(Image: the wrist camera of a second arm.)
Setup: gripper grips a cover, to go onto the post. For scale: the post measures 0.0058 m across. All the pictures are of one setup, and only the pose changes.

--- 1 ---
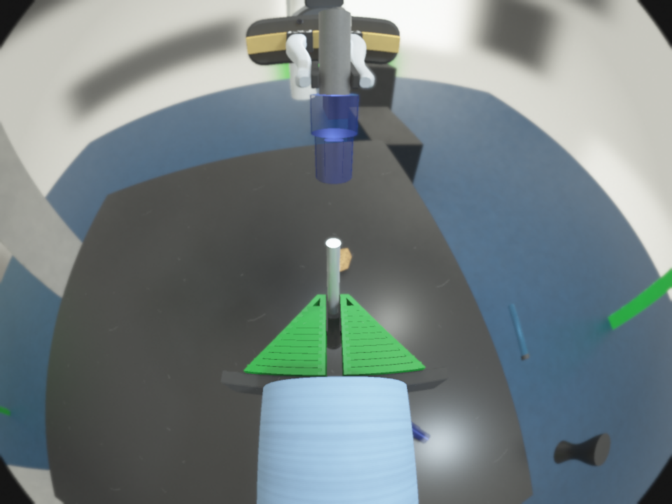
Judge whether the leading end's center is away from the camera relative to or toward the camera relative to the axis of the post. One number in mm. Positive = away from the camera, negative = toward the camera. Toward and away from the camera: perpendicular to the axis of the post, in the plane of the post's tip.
0.0
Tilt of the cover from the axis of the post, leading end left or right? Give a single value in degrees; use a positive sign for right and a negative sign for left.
0.0
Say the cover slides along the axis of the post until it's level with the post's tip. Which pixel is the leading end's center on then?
(333, 243)

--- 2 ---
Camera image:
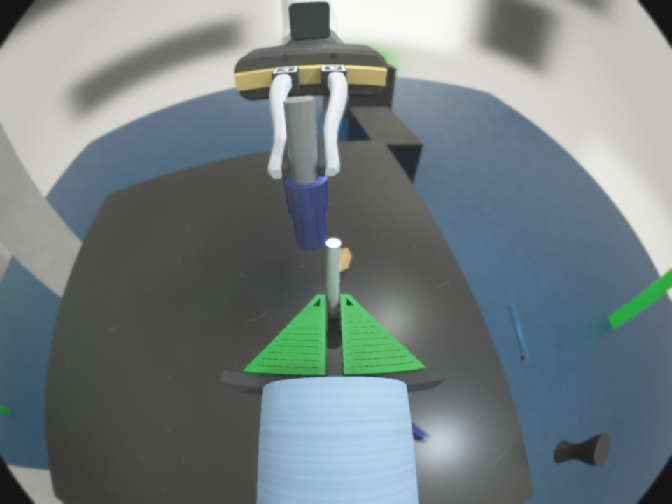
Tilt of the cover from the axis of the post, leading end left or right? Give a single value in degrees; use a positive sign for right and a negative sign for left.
1.7
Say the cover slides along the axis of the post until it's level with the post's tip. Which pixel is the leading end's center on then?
(311, 243)

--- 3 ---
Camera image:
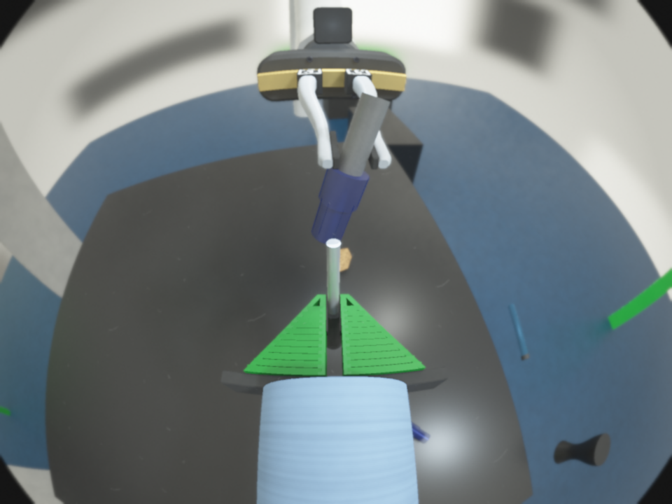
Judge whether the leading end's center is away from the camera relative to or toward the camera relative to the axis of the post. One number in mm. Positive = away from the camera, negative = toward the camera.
-0.3
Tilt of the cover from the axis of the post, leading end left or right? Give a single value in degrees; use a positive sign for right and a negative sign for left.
-16.6
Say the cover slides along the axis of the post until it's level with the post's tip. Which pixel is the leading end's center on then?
(326, 243)

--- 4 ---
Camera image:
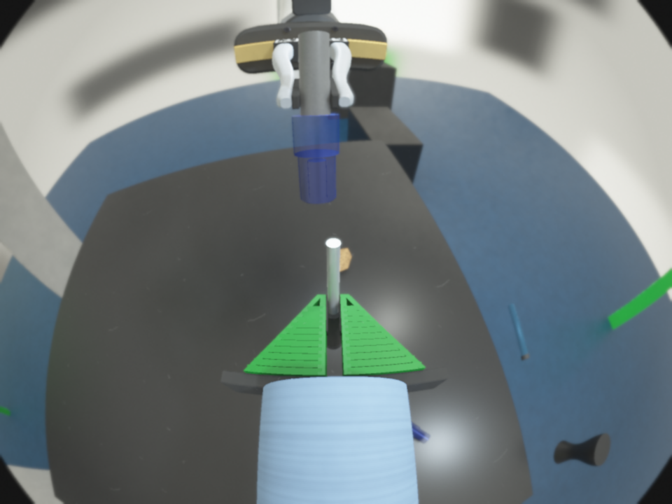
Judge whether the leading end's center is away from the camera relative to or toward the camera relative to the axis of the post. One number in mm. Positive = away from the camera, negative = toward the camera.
-2.6
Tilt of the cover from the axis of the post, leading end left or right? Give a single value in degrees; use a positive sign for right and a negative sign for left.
0.7
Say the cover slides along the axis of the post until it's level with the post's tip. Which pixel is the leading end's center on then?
(320, 247)

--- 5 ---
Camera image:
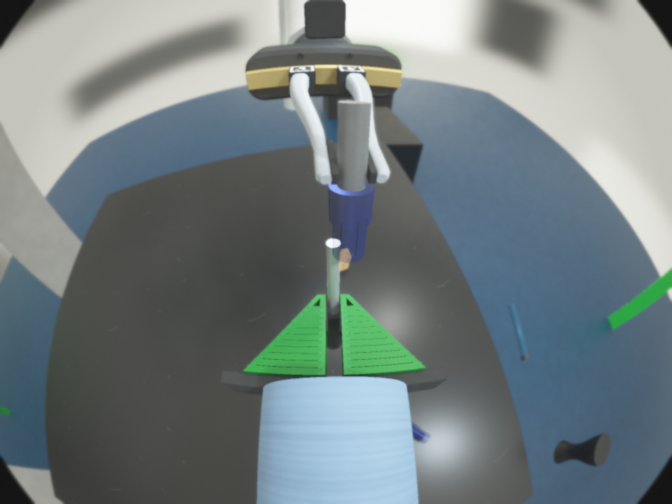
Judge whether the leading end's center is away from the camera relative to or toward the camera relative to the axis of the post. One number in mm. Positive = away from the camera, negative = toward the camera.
-6.6
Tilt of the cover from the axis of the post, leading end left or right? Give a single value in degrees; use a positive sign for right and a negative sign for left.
0.0
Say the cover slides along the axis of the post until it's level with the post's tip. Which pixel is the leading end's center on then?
(348, 253)

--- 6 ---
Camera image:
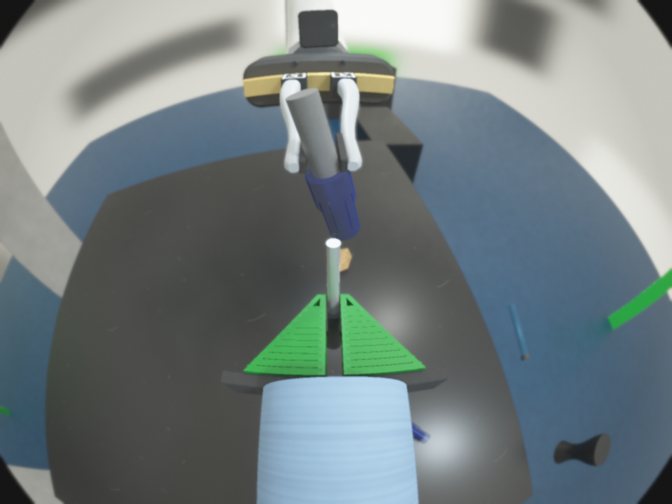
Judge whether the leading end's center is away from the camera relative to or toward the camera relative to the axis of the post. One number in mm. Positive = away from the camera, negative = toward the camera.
1.9
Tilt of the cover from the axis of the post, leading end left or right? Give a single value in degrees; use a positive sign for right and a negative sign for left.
13.8
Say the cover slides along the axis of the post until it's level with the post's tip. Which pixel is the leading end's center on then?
(344, 240)
